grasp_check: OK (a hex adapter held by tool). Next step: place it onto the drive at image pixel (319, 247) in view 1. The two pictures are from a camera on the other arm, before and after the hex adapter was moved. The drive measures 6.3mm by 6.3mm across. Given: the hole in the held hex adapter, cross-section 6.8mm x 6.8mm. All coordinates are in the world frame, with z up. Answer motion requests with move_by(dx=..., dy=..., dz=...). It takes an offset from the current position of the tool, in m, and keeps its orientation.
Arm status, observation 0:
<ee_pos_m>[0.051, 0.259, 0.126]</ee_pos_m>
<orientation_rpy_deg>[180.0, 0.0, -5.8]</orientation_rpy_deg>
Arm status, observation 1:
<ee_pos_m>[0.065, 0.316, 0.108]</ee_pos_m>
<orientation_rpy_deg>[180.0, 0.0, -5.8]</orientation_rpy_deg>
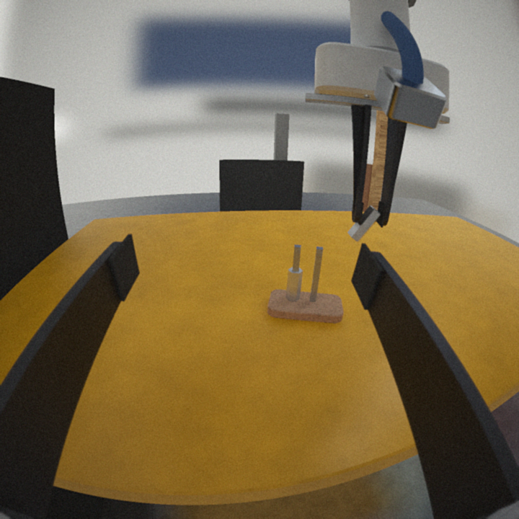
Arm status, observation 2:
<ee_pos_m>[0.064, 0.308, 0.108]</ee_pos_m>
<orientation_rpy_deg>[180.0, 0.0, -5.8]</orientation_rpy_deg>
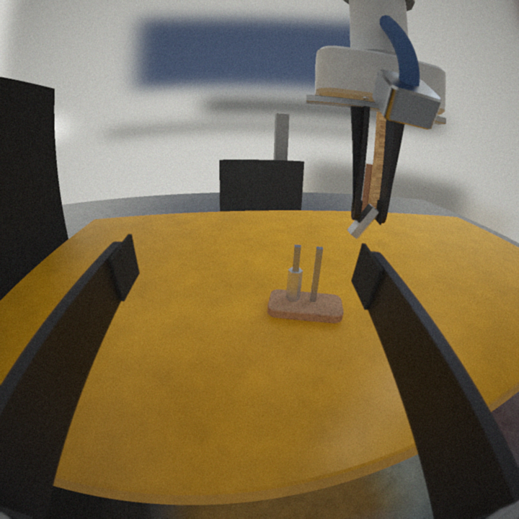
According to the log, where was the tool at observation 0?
[0.051, 0.259, 0.126]

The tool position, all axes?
[0.064, 0.308, 0.108]

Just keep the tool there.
move_by(dx=0.000, dy=0.000, dz=0.000)

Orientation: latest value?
[180.0, 0.0, -5.8]
